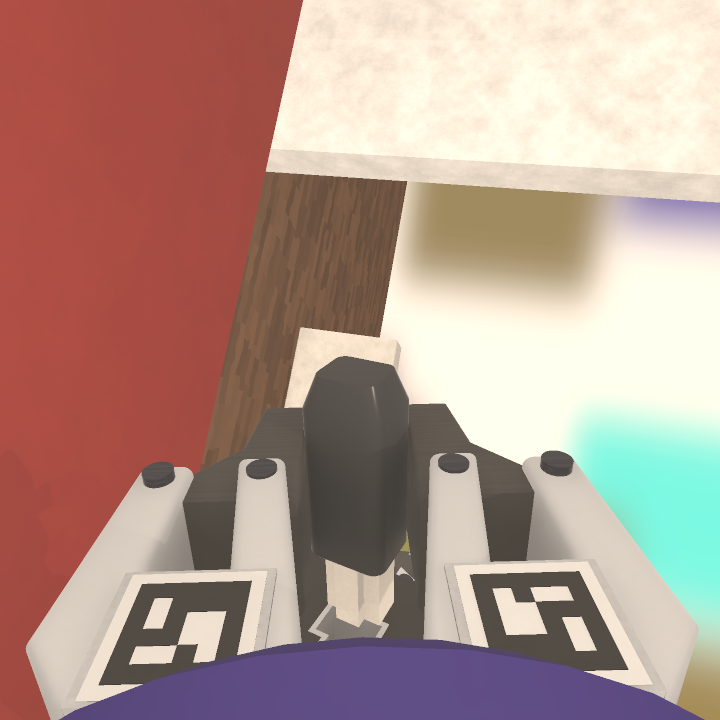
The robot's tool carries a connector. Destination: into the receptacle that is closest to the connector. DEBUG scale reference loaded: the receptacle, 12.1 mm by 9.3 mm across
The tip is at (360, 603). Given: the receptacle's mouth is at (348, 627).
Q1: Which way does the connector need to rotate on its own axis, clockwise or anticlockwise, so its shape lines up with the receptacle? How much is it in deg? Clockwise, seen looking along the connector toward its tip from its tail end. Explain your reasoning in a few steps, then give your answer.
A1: Across its tip, its midline runs from (336, 593) to (386, 614)
Matched to the receptacle, that would run from (336, 593) to (386, 614)
So it's rolled about 0°
Answer: 0°

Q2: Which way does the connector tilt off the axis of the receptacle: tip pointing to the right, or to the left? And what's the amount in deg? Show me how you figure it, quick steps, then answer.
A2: Tip at (360, 603)
50 mm back along its center line: (355, 380)
If it were straight, that would be at (354, 380)
The difference has a component of 0.9 px to the right
At about 5.99 px/mm, that's 0.9 / 5.99 = 0.2 mm
Its tail end leans asin(0.2 / 50) = 0° that way
Answer: 0°

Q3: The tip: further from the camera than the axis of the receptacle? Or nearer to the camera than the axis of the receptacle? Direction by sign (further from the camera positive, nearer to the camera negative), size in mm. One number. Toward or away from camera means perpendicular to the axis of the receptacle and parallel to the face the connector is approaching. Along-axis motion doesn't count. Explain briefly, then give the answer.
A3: Tip at (360, 603), receptacle at (348, 627)
Gap along the axis ≈ 8.7 mm
Pushed straight in, it lands at (361, 634)
Its miss has a component of 7.6 px nearer to the camera
Scale that way ≈ 3.97 px/mm
Offset = 7.6 / 3.97 = 1.9 mm
Answer: -1.9
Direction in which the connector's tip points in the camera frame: [0.02, 0.92, 0.40]
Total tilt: 0°
